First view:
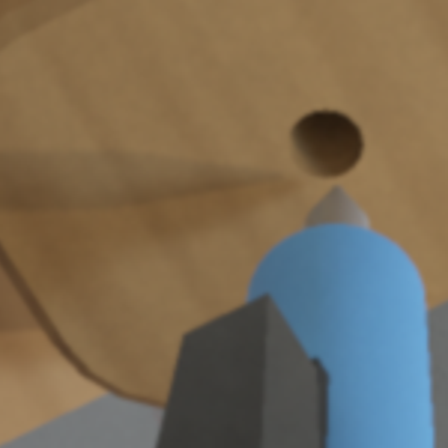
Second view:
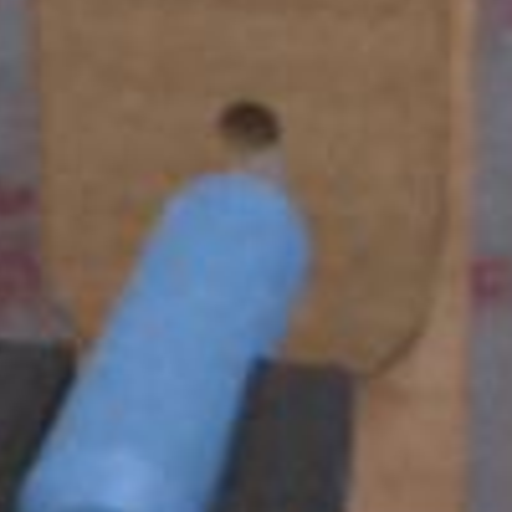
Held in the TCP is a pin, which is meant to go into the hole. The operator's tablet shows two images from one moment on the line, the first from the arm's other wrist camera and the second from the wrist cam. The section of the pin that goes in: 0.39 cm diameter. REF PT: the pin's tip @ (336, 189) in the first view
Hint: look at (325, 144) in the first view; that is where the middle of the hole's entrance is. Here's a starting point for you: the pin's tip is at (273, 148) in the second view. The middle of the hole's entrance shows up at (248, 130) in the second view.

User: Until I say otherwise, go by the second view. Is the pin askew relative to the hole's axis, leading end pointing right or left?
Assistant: Right
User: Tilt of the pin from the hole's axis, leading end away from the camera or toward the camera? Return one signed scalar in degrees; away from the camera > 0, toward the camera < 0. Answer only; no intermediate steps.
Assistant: +1
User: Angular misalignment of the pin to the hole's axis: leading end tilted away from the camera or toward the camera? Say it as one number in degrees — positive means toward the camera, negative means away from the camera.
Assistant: -1
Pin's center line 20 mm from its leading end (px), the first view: (335, 341)
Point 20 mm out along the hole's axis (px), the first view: (319, 305)
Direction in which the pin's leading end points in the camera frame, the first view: [-0.03, -0.28, 0.96]
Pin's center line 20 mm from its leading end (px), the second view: (219, 273)
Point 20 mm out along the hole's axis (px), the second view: (204, 260)
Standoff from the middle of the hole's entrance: 0.0021 m
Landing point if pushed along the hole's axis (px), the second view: (277, 136)
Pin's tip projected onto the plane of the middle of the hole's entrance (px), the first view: (337, 173)
